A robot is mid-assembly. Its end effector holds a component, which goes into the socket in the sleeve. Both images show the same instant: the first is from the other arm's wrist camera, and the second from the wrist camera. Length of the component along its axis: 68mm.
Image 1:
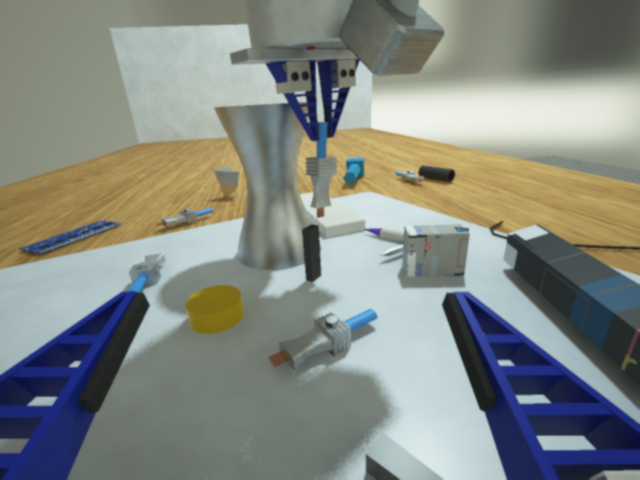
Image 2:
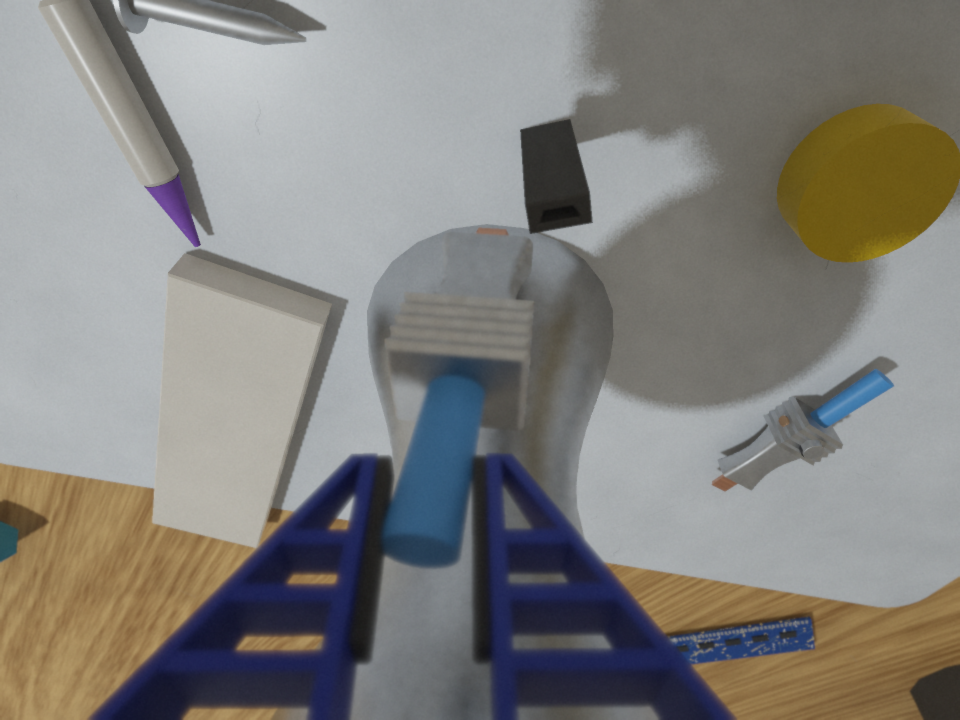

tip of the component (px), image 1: [320, 217]
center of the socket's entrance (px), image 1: [310, 227]
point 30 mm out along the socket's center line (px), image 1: [307, 186]
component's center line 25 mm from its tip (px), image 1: [321, 184]
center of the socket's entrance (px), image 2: [559, 214]
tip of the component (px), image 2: [492, 233]
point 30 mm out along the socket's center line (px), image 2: [573, 303]
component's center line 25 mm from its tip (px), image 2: [474, 309]
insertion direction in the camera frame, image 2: [0.04, -0.65, 0.76]
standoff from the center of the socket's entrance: 3.8 mm
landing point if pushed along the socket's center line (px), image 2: [492, 223]
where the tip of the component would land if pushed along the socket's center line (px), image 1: [321, 221]

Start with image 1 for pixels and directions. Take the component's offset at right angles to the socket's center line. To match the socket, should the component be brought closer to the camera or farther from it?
Closer

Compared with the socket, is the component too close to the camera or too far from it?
Too far

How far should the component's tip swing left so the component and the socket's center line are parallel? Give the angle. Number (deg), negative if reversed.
-4

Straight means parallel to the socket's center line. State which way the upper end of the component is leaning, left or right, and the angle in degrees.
Right, 4 degrees

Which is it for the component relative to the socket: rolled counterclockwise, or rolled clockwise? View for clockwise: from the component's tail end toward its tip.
clockwise

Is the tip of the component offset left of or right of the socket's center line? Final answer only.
right

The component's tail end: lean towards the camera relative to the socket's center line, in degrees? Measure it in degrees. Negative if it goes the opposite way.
-4

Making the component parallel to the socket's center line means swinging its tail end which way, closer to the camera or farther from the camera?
closer

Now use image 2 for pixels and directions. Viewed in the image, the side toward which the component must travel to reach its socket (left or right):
Right

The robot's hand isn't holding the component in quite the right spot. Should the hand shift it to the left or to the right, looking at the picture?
It should shift it to the right.
